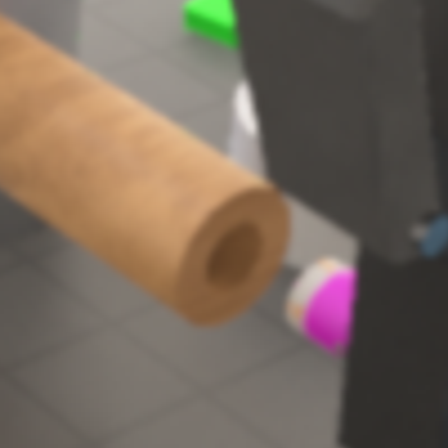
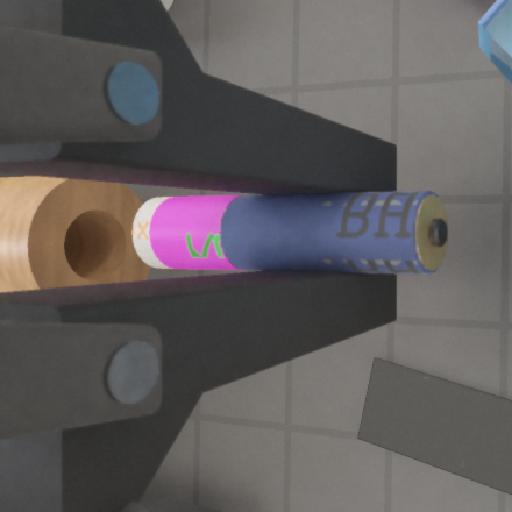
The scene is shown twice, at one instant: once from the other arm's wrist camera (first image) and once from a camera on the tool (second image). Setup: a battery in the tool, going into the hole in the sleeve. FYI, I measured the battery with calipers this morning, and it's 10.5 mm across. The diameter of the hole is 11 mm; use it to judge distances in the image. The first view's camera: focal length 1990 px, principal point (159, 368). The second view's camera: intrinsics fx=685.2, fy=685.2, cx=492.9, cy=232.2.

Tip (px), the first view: (313, 293)
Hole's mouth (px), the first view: (234, 257)
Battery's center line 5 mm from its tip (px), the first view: (339, 310)
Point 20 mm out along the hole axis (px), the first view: (336, 326)
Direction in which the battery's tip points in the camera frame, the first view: [-0.66, -0.49, 0.58]
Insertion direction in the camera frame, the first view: [-0.66, -0.49, 0.58]
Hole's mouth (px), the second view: (96, 245)
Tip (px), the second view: (159, 232)
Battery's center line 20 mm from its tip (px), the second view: (273, 232)
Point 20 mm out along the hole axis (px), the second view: (200, 246)
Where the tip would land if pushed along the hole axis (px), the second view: (91, 232)
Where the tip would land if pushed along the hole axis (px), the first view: (245, 247)
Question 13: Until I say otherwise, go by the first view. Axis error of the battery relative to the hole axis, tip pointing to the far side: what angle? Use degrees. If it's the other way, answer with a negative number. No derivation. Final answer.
0
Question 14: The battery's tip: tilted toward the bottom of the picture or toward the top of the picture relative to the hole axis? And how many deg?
0°
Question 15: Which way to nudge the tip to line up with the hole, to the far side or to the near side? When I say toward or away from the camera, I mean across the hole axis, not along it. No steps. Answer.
Near side
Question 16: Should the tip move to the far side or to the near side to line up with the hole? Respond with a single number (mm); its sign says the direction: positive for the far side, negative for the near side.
-0.8
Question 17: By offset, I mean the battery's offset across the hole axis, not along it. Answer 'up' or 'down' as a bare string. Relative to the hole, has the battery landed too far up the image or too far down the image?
up
